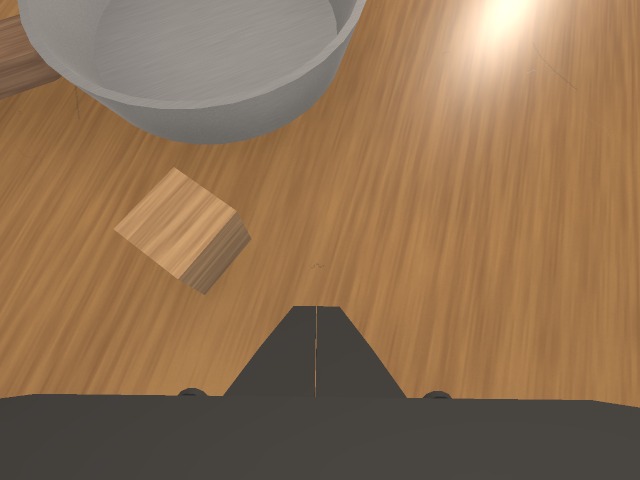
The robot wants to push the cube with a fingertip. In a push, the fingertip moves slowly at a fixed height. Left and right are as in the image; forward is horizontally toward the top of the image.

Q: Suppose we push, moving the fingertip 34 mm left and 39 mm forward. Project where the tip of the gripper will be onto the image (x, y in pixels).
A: (218, 210)

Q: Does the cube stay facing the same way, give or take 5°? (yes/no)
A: no
